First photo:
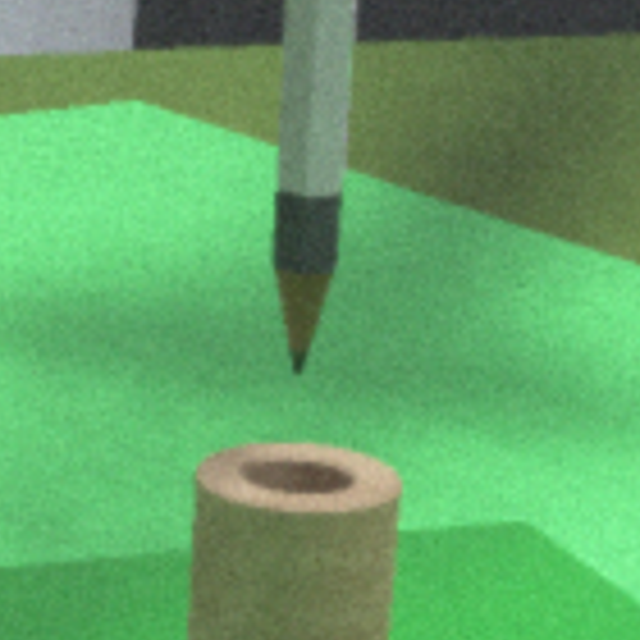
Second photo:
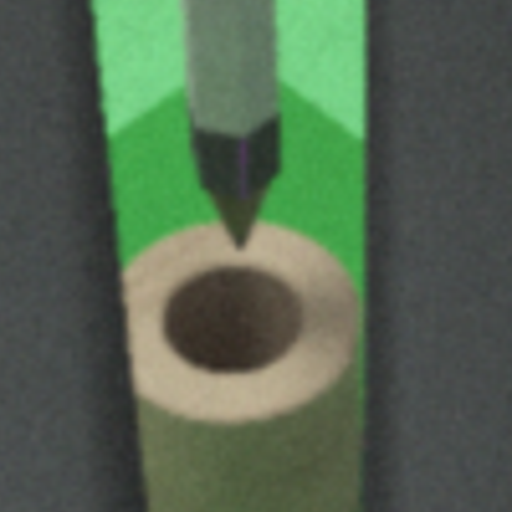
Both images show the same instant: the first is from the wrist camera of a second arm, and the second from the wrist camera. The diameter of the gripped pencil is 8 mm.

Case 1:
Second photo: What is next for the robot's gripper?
It's lined up and straight, so push it straight in.
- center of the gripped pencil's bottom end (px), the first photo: [297, 374]
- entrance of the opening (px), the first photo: [298, 474]
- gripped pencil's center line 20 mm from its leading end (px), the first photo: [309, 191]
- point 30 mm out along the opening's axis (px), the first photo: [316, 204]
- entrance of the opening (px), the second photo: [232, 316]
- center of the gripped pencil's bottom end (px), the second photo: [240, 247]
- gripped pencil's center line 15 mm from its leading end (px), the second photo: [235, 142]
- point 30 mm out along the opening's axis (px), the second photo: [220, 111]
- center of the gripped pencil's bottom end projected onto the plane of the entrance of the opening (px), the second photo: [244, 318]
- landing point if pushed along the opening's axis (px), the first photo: [291, 472]
